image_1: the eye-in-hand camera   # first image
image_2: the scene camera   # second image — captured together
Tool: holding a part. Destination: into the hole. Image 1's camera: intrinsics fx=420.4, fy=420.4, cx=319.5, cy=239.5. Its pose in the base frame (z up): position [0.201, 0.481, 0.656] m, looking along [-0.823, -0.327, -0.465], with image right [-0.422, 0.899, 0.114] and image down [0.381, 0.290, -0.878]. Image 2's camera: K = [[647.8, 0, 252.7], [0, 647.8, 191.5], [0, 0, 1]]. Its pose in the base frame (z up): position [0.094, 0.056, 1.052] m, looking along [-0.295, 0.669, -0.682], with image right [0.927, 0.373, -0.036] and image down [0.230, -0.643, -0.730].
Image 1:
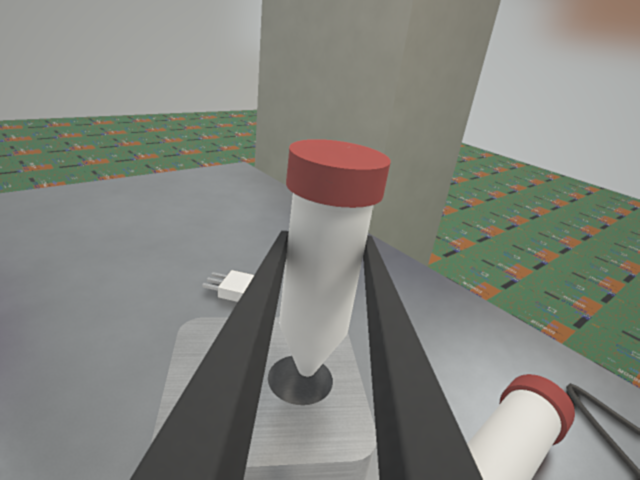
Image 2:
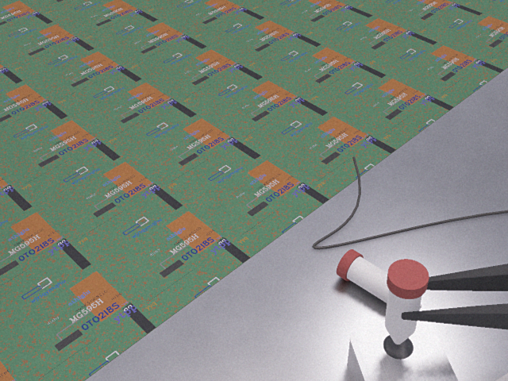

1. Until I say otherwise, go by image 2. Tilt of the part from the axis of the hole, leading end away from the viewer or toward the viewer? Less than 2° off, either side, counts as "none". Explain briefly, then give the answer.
Leading end at (397, 341)
50 mm back along its center line: (402, 309)
If it were straight, that would be at (404, 309)
The difference has a component of 0.3 px away from the viewer
At about 0.88 px/mm, that's 0.3 / 0.88 = 0.3 mm
Its top leans asin(0.3 / 50) = 0° that way
So: none
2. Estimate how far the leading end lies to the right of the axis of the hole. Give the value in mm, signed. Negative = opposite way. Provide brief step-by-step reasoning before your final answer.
Leading end at (397, 341), hole at (398, 346)
Gap along the axis ≈ 4.7 mm
Pushed straight in, it lands at (397, 344)
Its miss has a component of 1.5 px to the left
Scale that way ≈ 1.08 px/mm
Offset = 1.5 / 1.08 = 1.4 mm
So: -1.4
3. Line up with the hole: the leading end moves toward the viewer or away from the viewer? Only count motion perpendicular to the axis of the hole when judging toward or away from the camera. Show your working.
Image 2: leading end at (397, 341), hole at (398, 346)
Image 1: leading end at (306, 370), hole at (300, 378)
Let g be the gap along the axis, d the offset away from image 2's camera, and s the offset to the right in image 2
s ≈ -1.4 mm
In image 2 it looks 4.2 mm out along the axis: 0.57 g + 0.82 d = 4.2
In image 1 it looks 3.7 mm out along the axis: 0.69 g - 0.23 d - 0.68 s = 3.7
Solving: g = 4.6 mm, d = 1.9 mm
So: toward
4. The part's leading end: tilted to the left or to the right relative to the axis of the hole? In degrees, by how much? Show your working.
Leading end at (397, 341)
50 mm back along its center line: (402, 309)
If it were straight, that would be at (404, 309)
The difference has a component of 1.5 px to the left
At about 1.14 px/mm, that's 1.5 / 1.14 = 1.3 mm
Its top leans asin(1.3 / 50) = 1° that way, so its leading end points to the right
So: right, 1°
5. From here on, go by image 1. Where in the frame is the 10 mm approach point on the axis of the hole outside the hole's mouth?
(302, 361)
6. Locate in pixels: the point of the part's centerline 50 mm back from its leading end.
(321, 274)
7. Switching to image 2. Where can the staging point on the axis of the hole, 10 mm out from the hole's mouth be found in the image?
(399, 340)
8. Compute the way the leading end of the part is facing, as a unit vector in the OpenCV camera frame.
[0.06, 0.74, 0.67]
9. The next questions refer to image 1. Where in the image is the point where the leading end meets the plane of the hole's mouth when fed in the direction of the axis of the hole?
(305, 377)
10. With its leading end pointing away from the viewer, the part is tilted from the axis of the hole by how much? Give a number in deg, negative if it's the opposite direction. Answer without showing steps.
-1
